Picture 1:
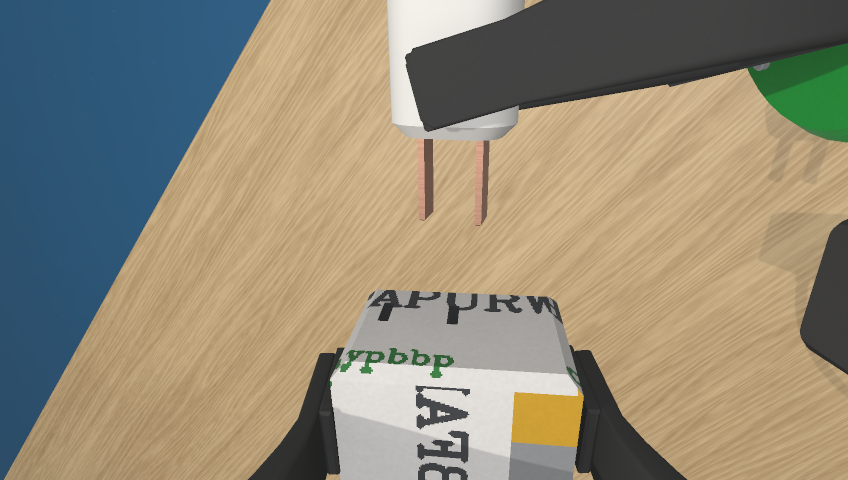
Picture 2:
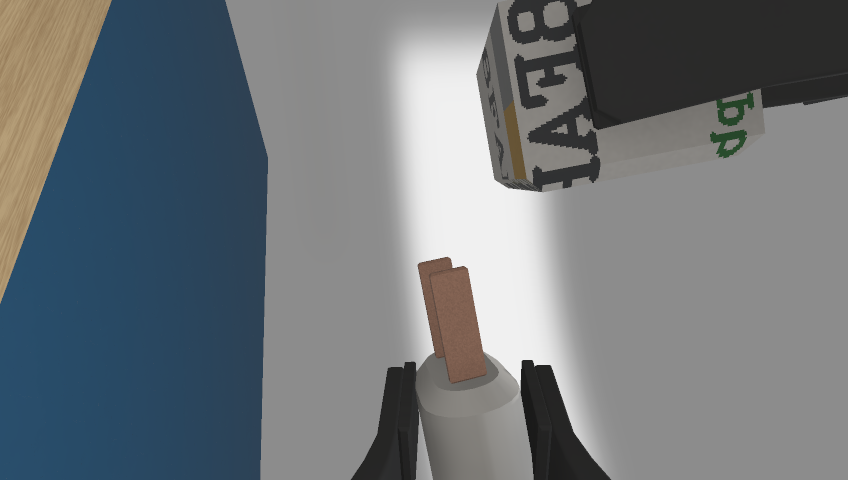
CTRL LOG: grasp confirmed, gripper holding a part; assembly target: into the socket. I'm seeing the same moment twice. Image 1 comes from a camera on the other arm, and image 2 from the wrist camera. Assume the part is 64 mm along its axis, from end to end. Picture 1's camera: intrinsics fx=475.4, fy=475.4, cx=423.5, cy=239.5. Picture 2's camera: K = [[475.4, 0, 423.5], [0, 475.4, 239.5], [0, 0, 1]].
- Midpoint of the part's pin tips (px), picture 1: (453, 219)
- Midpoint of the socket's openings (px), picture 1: (419, 313)
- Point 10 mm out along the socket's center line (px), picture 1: (418, 264)
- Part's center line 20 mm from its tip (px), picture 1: (453, 129)
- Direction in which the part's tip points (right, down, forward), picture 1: [0.02, 0.93, 0.37]
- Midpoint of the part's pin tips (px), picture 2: (440, 264)
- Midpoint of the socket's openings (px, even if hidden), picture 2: (563, 179)
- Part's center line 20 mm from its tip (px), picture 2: (460, 372)
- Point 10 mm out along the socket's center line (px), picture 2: (571, 234)
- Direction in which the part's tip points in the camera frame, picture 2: [-0.19, -0.98, -0.11]
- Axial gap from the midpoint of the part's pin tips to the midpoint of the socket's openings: 10.3 mm
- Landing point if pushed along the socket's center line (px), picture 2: (429, 206)
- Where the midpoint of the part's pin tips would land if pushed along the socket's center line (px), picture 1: (452, 261)

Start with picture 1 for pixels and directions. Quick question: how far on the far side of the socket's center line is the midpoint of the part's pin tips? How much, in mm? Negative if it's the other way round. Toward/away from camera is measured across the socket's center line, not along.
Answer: 23.8

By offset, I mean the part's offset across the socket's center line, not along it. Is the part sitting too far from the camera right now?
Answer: Yes

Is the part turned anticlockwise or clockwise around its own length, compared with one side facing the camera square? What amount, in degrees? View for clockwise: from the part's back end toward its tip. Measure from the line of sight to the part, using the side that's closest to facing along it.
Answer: 15.2° clockwise

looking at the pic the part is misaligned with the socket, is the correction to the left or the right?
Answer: to the left

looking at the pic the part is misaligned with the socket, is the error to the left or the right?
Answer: to the right

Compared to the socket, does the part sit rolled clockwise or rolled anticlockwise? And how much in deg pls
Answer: 11.8° clockwise

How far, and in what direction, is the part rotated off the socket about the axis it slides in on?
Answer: 11.8 degrees clockwise

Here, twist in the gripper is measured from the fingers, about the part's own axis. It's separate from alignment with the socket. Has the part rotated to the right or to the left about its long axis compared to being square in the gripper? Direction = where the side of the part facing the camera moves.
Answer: Left
